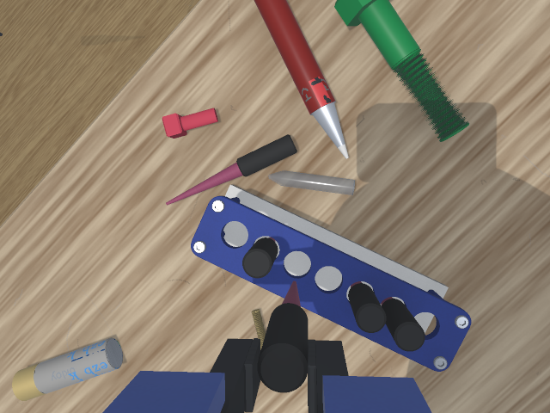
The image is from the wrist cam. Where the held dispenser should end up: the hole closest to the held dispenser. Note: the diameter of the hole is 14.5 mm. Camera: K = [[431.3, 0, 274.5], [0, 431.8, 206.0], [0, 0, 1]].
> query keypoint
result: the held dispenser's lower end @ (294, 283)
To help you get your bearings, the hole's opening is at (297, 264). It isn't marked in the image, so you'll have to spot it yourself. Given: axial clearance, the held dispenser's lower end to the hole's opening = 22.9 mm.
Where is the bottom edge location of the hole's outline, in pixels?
(297, 278)
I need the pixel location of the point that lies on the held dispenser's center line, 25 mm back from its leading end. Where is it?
(292, 297)
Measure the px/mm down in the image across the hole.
1.9
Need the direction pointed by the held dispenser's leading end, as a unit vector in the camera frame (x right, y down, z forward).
[0.08, -0.06, 1.00]
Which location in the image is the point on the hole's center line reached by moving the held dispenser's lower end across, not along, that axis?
(295, 274)
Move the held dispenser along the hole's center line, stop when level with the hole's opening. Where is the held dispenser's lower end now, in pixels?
(296, 272)
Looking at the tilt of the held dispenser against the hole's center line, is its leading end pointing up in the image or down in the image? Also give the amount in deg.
0°
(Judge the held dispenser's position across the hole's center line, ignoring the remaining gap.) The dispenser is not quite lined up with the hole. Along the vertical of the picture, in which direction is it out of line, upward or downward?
Downward
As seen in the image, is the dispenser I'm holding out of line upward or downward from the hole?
downward
